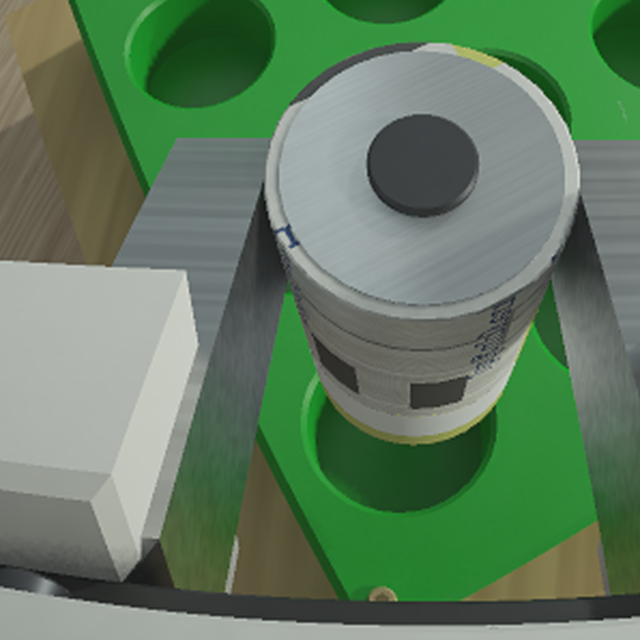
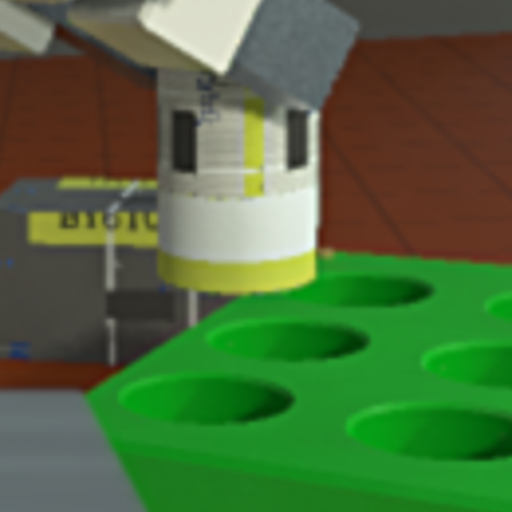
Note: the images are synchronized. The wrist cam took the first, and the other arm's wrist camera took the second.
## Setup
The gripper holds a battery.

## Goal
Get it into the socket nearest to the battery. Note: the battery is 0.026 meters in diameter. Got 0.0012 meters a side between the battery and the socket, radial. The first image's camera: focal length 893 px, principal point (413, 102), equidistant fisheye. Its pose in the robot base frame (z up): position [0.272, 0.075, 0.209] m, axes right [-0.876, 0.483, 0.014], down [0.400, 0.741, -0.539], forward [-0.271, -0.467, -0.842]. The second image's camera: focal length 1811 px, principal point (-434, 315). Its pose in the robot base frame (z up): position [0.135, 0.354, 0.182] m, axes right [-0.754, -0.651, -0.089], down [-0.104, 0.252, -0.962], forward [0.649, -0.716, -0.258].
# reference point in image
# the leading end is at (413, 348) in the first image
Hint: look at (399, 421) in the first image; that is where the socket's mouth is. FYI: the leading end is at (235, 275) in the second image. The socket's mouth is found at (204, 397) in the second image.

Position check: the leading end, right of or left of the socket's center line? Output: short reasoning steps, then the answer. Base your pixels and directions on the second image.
Leading end at (235, 275), socket at (204, 397)
Gap along the axis ≈ 22.2 mm
Pushed straight in, it lands at (234, 394)
Its miss has a component of 30.1 px right
Scale that way ≈ 5.9 px/mm
Offset = 30.1 / 5.9 = 5.1 mm
Final answer: right
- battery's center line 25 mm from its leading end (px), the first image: (417, 280)
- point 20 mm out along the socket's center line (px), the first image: (398, 389)
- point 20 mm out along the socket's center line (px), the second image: (205, 290)
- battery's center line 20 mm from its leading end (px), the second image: (236, 164)
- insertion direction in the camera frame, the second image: [0.09, 0.96, 0.26]
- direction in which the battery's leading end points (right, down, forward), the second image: [0.09, 0.96, 0.26]
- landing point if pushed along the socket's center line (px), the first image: (411, 390)
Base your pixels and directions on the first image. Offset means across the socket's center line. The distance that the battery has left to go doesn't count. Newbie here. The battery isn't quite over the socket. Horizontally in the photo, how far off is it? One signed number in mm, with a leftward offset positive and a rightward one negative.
-1.9 mm
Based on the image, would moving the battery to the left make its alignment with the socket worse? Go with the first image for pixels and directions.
No
